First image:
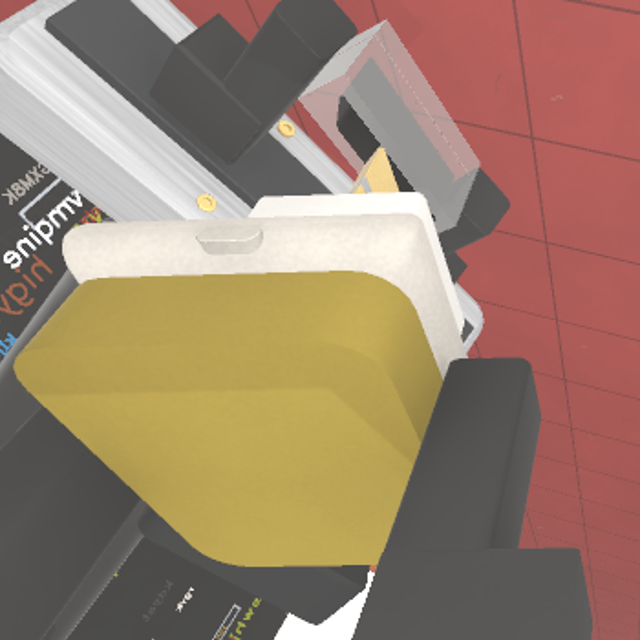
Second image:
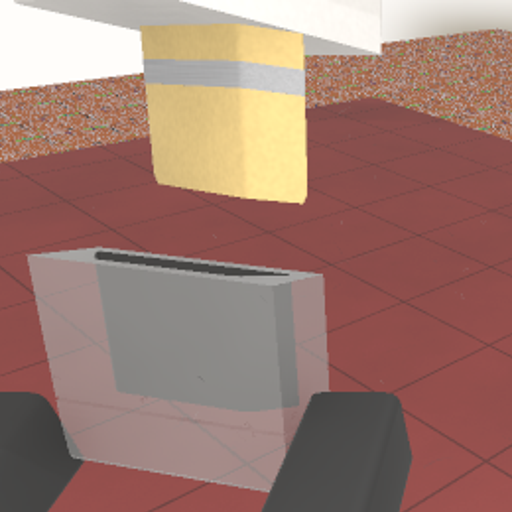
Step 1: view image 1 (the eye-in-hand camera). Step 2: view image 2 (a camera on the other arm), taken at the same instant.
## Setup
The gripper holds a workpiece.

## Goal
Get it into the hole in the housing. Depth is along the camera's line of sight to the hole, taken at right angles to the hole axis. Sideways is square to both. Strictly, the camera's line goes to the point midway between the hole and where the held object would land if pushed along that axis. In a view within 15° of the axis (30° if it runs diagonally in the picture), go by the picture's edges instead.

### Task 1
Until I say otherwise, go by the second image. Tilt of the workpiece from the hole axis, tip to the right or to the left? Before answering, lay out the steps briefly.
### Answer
Tip at [218, 191]
20 mm back along its center line: [206, 23]
If it were straight, that would be at [200, 22]
The difference has a component of 6.0 px to the right
At about 8.94 px/mm, that's 6.0 / 8.94 = 0.7 mm
Its back end leans asin(0.7 / 20) = 2° that way, so its tip points to the left
So: Left

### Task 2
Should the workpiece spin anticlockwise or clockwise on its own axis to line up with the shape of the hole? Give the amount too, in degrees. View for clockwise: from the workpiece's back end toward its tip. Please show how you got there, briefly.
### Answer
Across its tip, its midline runs from [198, 190] to [236, 192]
Matched to the hole, that would run from [204, 191] to [231, 191]
So it's rolled about 22° clockwise
So: 22° anticlockwise

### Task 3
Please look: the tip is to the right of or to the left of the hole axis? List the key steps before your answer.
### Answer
Tip at [218, 191], hole at [178, 264]
Gap along the axis ≈ 10.2 mm
Pushed straight in, it lands at [225, 268]
Its miss has a component of 46.9 px to the right
Scale that way ≈ 7.92 px/mm
Offset = 46.9 / 7.92 = 5.9 mm
So: Right

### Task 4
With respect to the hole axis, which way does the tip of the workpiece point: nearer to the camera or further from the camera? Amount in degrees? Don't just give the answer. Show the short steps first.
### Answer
Tip at [218, 191]
20 mm back along its center line: [206, 23]
If it were straight, that would be at [200, 22]
The difference has a component of 0.3 px further from the camera
At about 0.92 px/mm, that's 0.3 / 0.92 = 0.3 mm
Its back end leans asin(0.3 / 20) = 1° that way, so its tip points nearer to the camera
So: 1° nearer
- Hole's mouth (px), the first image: [382, 167]
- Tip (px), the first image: [393, 213]
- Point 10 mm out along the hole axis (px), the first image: [368, 191]
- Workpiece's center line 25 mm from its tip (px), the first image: [362, 285]
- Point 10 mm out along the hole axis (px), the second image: [169, 189]
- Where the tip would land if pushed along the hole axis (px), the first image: [406, 187]

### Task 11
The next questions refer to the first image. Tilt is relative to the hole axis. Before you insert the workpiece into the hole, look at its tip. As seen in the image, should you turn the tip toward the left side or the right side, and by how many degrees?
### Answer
The right side, 2 degrees

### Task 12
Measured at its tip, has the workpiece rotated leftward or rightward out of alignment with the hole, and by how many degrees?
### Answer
Leftward, 2°
